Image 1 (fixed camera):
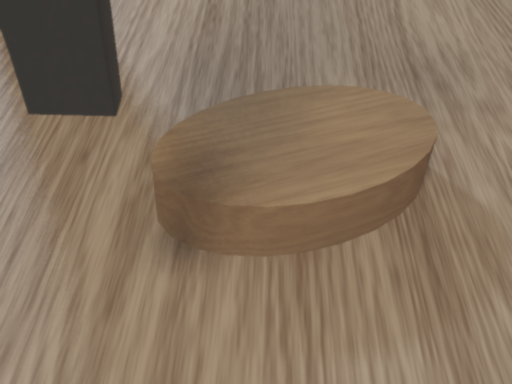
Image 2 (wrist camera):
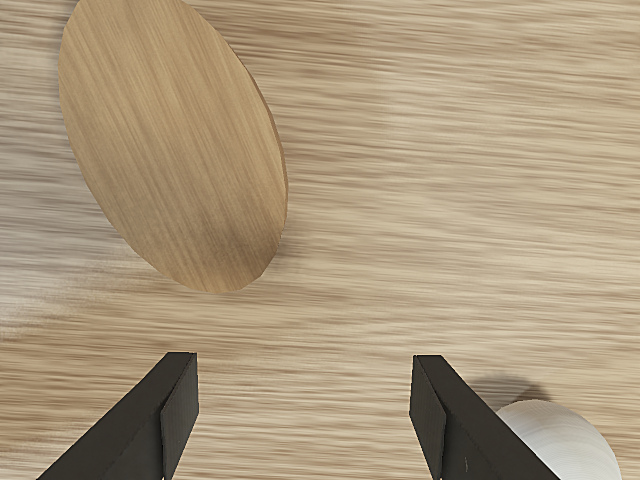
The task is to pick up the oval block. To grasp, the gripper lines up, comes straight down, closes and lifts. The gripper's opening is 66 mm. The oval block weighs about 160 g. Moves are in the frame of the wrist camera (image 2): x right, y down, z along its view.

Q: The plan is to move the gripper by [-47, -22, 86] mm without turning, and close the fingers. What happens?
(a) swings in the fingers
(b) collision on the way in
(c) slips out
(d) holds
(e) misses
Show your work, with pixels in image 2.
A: Open fingertips: [151, 284] and [283, 286]
Their height above the table: 13 mm
Way in: clear.
The fingers overlap it by 15 mm from their tips.
They meet a corner or a slope.
That's too steep for friction to hold.
Answer: c
